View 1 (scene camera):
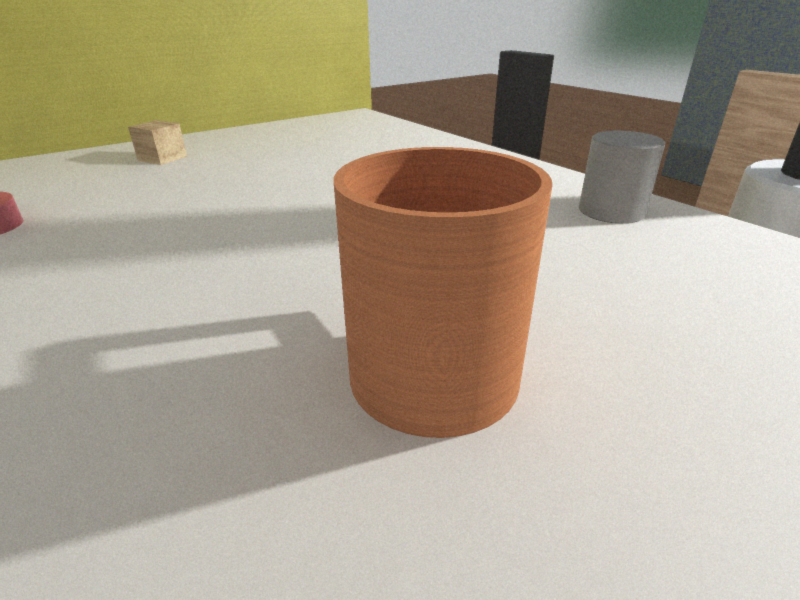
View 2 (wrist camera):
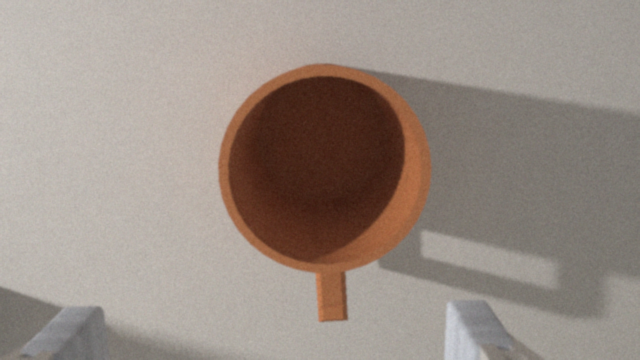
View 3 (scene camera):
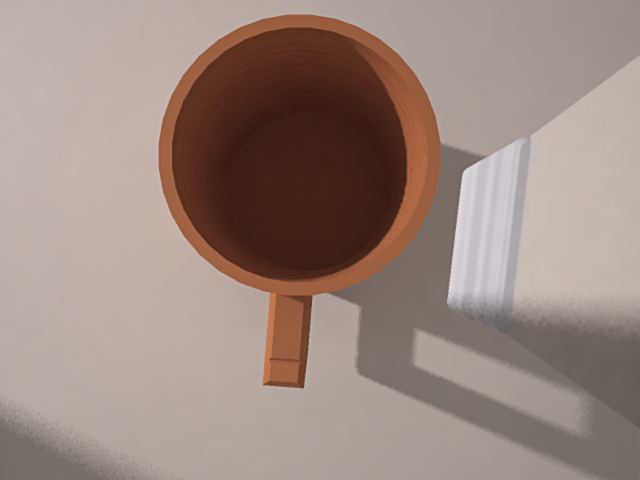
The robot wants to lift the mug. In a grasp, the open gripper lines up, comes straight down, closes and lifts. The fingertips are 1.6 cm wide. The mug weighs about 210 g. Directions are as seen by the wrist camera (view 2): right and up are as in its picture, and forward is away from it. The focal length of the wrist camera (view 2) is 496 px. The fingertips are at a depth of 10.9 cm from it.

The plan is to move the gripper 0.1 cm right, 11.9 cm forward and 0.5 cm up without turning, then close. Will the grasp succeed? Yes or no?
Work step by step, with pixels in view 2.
Open fingertips: (220, 247) and (380, 244)
Their height above the table: 4.4 cm
Way in: clear.
The fingers overlap it by 4.6 cm from their tips.
Width at the pads: 1.1 cm
Once gripped, the pads press on it head-on.
Weight: about 210 g
Center of mass: (324, 162), 3.4 cm horizontally from the middle of where it's gripped
The pads can hold that.
Answer: Yes

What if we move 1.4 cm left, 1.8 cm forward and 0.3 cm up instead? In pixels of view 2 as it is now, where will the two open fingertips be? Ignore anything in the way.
(84, 309) and (372, 304)

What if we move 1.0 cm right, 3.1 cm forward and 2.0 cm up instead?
(191, 235) and (453, 231)

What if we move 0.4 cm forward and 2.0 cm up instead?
(117, 249) and (440, 244)
